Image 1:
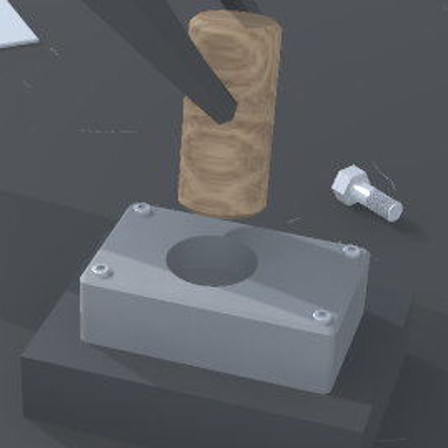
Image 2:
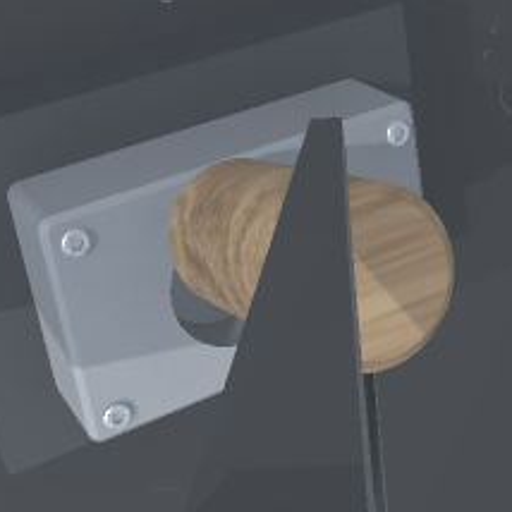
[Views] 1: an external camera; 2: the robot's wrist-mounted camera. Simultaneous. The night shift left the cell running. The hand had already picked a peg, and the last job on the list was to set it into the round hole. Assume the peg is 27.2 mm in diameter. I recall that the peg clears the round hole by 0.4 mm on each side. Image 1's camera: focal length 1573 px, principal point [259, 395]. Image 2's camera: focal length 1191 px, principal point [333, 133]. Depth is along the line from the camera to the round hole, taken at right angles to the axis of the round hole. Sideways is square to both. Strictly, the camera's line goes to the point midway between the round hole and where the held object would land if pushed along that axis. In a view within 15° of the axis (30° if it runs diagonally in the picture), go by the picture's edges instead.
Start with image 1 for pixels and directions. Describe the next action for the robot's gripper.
Tilt the peg's tail end 13.4 deg nearer to the camera, pivoting on its tip. Move the peg 2.2 mm to the left and 14.9 mm nearer to the camera. Then slide it straight in.
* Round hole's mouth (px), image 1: [212, 260]
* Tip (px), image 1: [221, 207]
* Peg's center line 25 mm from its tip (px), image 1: [227, 128]
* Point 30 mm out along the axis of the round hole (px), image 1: [215, 175]
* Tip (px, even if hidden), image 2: [237, 231]
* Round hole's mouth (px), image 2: [237, 280]
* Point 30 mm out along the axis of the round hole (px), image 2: [309, 341]
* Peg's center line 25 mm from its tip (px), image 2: [288, 248]
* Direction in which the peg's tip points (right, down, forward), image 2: [-0.41, -0.04, 0.91]
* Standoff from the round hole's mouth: 10.0 mm
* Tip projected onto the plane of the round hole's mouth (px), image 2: [215, 214]
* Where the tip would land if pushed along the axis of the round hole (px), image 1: [220, 234]
